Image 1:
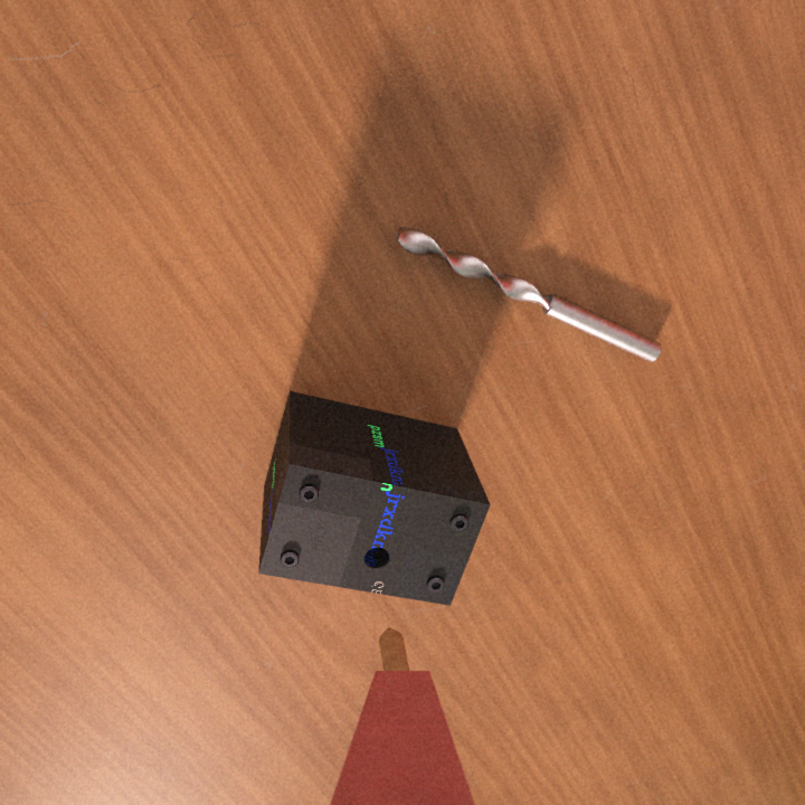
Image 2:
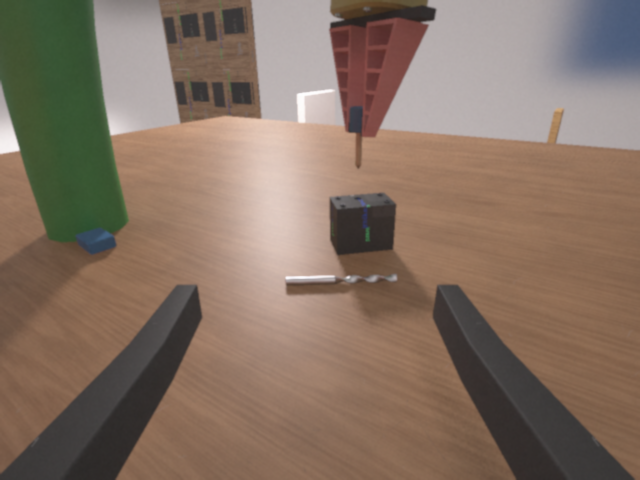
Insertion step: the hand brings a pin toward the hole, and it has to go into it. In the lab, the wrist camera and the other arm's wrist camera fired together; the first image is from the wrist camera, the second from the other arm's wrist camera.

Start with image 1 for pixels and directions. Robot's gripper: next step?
It's lined up and straight, so push it straight in.
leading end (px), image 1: (389, 630)
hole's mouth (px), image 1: (377, 558)
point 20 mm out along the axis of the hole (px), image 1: (387, 618)
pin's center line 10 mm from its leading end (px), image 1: (395, 667)
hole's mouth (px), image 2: (357, 198)
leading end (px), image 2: (358, 168)
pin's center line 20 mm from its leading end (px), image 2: (358, 141)
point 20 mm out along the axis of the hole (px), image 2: (358, 172)
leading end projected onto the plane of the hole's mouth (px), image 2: (357, 198)
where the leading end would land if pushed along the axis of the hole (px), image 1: (377, 558)
